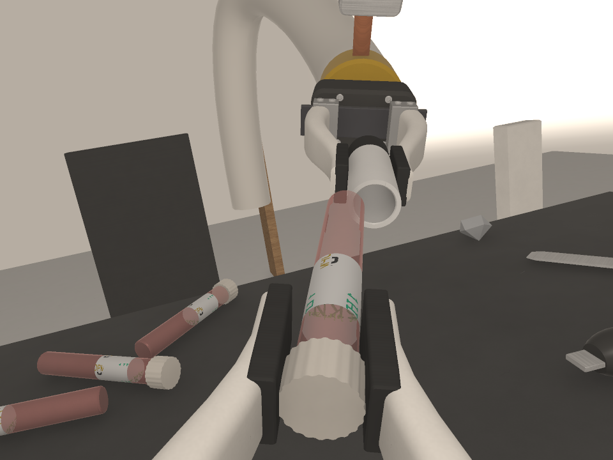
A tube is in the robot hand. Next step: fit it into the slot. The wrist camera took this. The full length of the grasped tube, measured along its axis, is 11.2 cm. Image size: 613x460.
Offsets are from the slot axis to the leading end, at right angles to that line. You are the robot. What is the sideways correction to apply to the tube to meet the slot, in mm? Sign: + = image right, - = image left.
+12.4 mm
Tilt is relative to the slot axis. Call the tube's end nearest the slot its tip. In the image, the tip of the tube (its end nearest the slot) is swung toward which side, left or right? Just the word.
right
